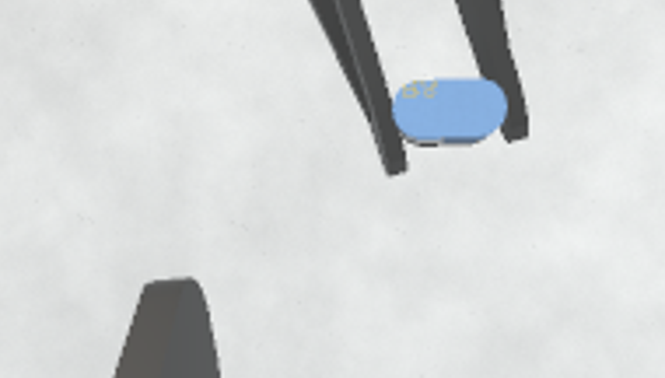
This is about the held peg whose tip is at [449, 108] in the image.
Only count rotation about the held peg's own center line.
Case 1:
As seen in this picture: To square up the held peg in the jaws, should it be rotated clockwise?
no
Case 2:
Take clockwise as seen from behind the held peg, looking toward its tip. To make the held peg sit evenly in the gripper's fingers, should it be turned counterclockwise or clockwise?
clockwise
